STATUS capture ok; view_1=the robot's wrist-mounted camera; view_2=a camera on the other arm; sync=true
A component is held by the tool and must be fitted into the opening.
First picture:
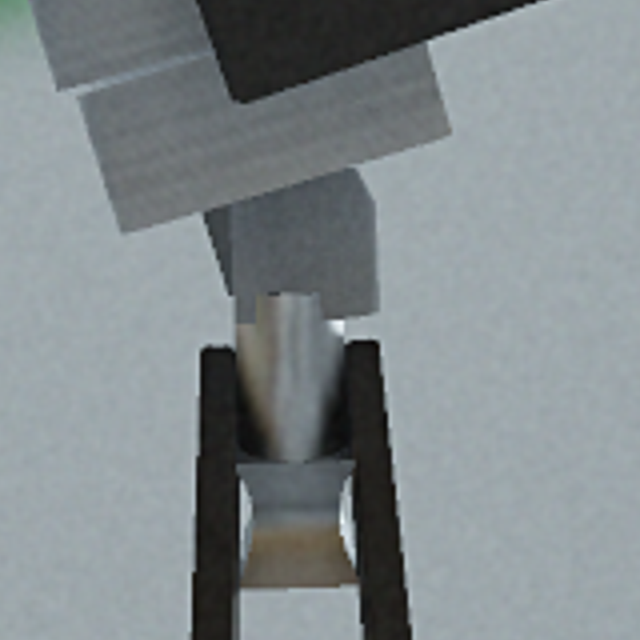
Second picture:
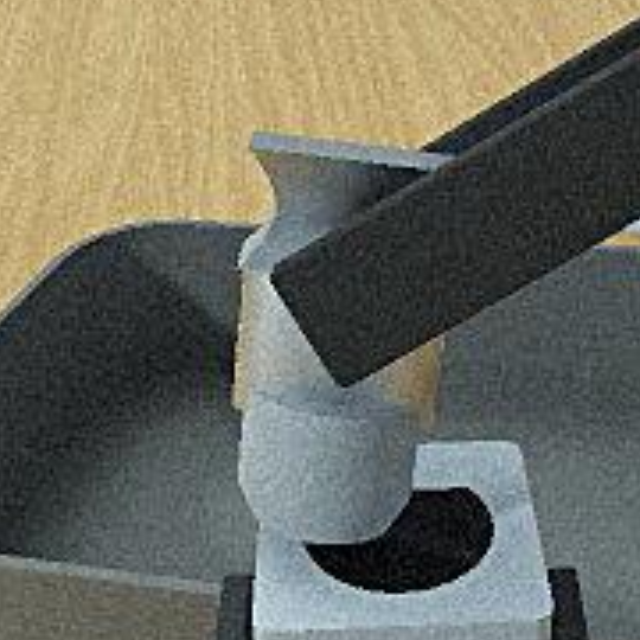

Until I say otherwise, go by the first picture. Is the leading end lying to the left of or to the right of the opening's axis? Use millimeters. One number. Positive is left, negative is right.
0

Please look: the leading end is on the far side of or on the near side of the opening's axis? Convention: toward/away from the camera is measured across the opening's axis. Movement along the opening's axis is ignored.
far side

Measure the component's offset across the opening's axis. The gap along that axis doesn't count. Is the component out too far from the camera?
Yes

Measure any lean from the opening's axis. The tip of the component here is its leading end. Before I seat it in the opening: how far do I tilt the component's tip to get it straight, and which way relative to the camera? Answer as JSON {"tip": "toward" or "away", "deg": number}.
{"tip": "toward", "deg": 9}

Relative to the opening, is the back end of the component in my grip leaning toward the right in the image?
No

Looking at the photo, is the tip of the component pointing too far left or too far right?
It's pointing too far right.
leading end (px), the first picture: x=283, y=171
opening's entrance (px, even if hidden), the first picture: x=282, y=161
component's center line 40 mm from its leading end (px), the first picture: x=297, y=538
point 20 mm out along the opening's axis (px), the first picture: x=337, y=341
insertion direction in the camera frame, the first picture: [-0.29, -0.95, -0.11]
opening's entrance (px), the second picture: x=398, y=527
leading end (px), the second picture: x=321, y=512
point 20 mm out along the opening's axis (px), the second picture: x=395, y=385
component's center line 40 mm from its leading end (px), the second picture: x=362, y=170
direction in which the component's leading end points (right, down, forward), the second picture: [-0.13, 0.94, 0.33]
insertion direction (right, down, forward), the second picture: [0.00, 0.82, 0.57]
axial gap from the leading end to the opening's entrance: 2 mm
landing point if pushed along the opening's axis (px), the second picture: x=322, y=528
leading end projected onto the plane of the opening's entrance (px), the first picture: x=277, y=150

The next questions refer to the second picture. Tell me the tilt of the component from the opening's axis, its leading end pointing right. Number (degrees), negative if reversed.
-9

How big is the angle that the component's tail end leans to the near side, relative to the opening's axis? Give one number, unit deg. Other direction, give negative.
-15

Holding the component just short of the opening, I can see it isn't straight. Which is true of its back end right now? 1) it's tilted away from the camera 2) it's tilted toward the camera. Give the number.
1
